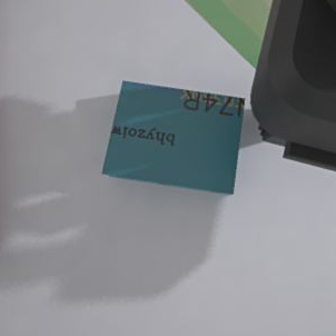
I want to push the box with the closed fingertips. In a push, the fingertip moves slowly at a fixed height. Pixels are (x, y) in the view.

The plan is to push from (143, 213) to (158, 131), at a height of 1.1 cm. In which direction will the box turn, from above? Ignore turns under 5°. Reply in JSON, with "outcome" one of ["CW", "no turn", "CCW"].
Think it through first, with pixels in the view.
In the view, it goes mostly up.
The center of mass is at (176, 138).
The push's line passes left of the center of mass.
Pushing up, left of the center of mass, turns it clockwise.
Answer: {"outcome": "CW"}
